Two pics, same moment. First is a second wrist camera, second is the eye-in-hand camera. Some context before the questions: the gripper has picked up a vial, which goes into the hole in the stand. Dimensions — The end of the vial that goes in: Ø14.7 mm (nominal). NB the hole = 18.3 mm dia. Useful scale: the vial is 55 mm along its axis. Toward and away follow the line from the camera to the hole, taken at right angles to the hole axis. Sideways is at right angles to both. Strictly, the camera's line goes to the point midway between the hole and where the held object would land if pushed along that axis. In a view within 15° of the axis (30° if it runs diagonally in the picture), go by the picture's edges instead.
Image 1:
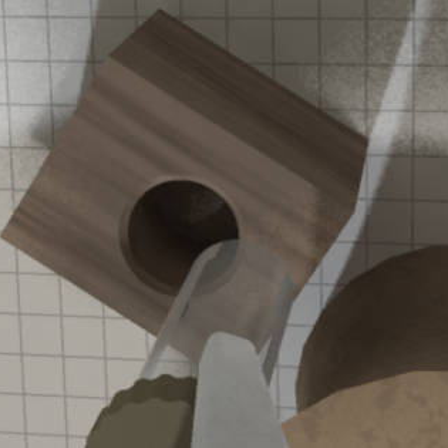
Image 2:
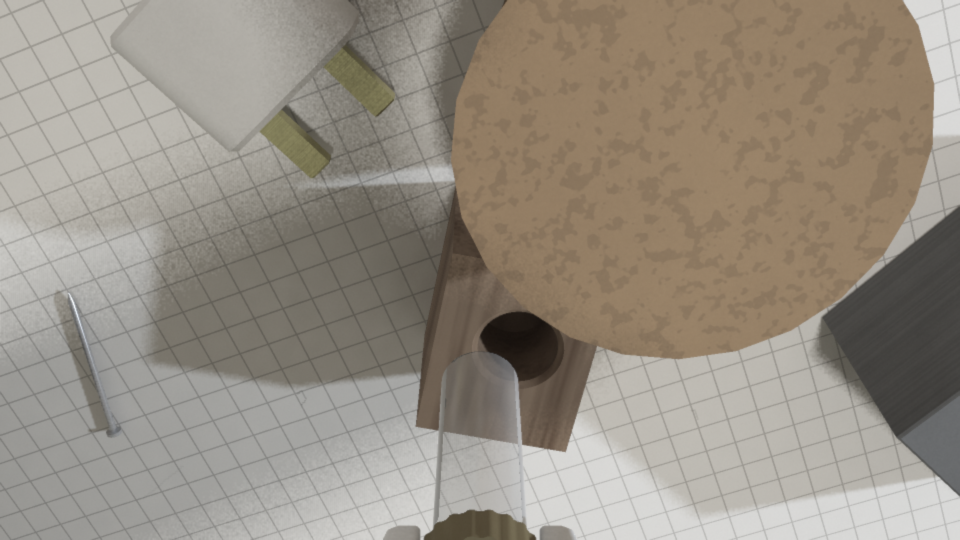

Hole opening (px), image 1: (181, 236)
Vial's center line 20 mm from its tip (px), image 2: (479, 442)
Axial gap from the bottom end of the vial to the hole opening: 32 mm
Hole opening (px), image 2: (518, 349)
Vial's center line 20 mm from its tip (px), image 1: (218, 345)
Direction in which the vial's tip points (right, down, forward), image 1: [0.17, -0.21, 0.96]
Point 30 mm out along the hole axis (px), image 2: (523, 426)
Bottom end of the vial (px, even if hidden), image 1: (240, 288)
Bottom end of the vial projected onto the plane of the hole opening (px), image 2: (479, 303)
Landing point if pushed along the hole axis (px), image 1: (268, 216)

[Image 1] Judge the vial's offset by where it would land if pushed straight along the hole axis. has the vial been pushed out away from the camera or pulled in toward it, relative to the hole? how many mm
pulled in toward the camera, 9 mm

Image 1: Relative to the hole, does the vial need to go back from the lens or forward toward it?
Back from the lens, 9 mm.
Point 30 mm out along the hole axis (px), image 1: (144, 305)
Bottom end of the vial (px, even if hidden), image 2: (479, 381)
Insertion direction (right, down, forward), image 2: [0.00, -0.44, 0.90]
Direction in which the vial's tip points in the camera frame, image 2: [0.00, -0.44, 0.90]
